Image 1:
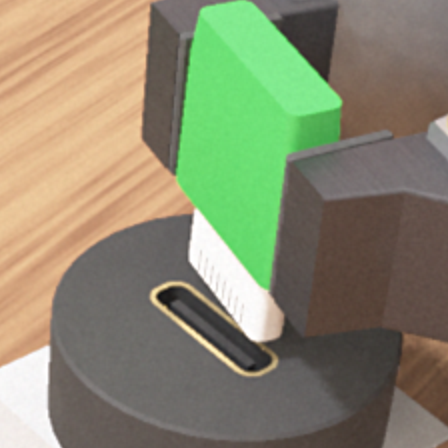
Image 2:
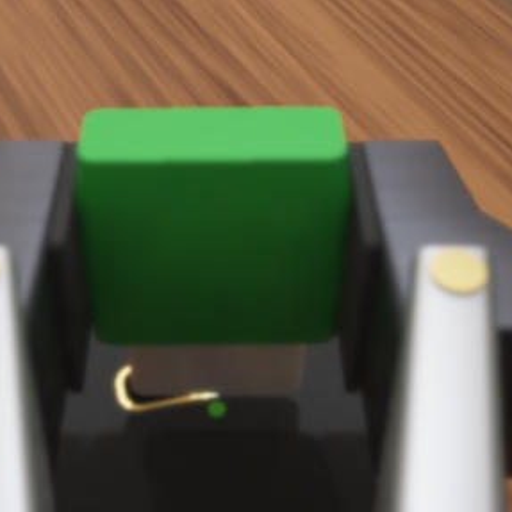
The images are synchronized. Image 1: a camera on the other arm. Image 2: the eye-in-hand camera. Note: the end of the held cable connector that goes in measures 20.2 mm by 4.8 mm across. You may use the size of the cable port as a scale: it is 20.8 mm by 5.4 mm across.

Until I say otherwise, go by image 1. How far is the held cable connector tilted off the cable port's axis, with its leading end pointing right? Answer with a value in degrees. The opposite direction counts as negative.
-1.1
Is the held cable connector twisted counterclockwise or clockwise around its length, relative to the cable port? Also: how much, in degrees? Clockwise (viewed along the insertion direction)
clockwise, 13.1°
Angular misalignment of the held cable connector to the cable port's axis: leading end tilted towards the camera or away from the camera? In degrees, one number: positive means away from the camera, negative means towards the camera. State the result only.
0.0
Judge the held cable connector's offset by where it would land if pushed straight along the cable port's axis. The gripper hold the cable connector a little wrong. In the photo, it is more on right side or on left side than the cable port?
Right side
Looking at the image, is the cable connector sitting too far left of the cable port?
No
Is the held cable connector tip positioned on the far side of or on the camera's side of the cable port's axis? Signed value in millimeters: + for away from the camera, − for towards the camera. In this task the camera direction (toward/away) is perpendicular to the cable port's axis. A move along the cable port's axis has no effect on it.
3
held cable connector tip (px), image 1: (234, 295)
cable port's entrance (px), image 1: (213, 328)
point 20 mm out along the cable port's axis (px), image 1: (227, 209)
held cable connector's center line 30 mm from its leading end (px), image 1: (261, 110)
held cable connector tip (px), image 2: (216, 378)
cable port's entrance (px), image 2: (206, 373)
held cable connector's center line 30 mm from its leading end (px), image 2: (213, 193)
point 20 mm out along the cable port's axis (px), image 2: (205, 260)
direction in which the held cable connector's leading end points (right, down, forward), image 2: [0.01, 0.80, 0.60]
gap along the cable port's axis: 4 mm
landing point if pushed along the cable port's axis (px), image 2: (216, 397)
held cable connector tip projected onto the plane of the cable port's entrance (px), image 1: (231, 316)
